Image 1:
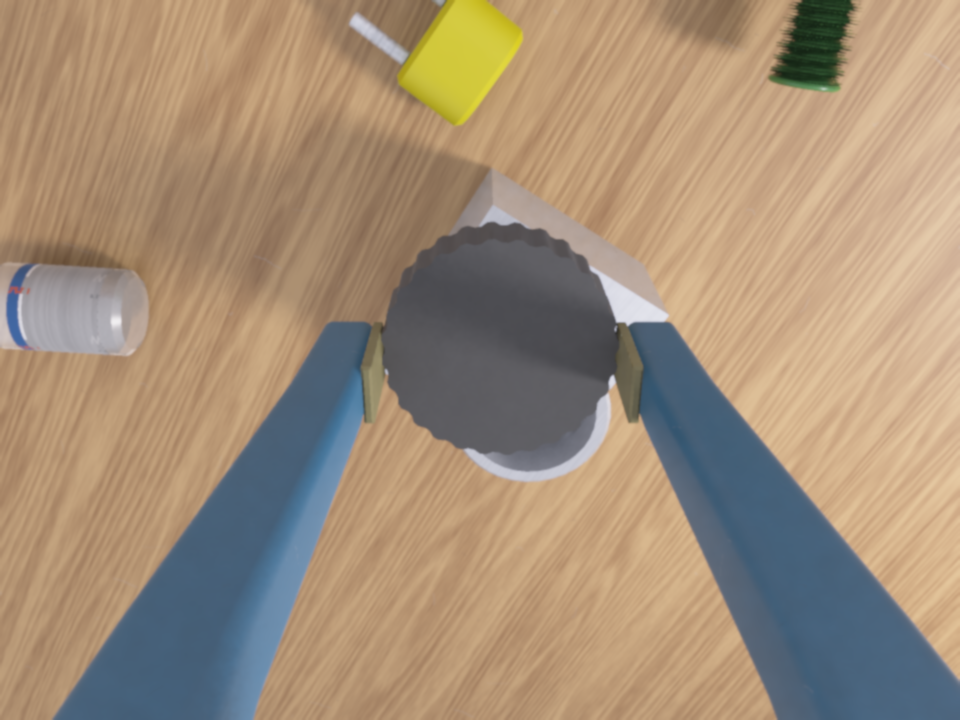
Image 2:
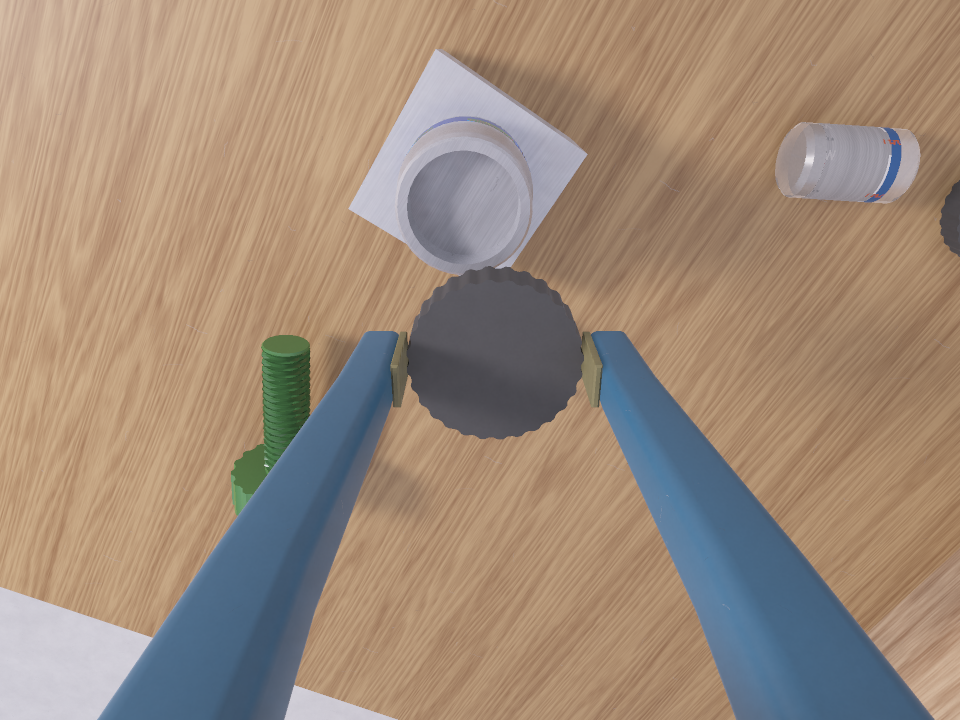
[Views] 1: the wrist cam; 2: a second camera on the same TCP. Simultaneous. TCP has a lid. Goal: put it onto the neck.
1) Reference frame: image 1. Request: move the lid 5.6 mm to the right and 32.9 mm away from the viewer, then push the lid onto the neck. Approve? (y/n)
Yes. It's already straight, so go ahead.
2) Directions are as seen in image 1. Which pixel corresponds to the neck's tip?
(530, 416)
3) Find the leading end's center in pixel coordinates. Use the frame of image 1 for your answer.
(498, 330)
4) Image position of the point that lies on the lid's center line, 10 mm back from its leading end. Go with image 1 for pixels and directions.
(500, 351)
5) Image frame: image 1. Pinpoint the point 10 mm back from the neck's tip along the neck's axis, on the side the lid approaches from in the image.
(532, 437)
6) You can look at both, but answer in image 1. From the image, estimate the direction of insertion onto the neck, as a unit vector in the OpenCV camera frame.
[0.01, -0.43, 0.90]
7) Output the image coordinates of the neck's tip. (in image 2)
(463, 209)
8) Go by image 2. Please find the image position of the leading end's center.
(494, 346)
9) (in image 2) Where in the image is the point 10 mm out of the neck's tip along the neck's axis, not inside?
(463, 218)
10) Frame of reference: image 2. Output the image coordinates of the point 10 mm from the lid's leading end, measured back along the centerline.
(494, 362)
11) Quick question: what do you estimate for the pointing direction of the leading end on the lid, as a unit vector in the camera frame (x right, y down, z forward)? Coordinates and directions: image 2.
[0.00, -0.43, 0.90]
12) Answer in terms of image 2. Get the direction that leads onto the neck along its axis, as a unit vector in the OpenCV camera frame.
[-0.01, -0.43, 0.90]
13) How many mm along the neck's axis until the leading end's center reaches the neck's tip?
22.0 mm
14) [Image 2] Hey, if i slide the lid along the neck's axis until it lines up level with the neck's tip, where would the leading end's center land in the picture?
(492, 316)
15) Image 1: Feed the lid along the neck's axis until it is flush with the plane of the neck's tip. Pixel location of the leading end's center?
(497, 291)
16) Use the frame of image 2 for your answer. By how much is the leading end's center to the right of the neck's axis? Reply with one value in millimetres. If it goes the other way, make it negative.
+8.0
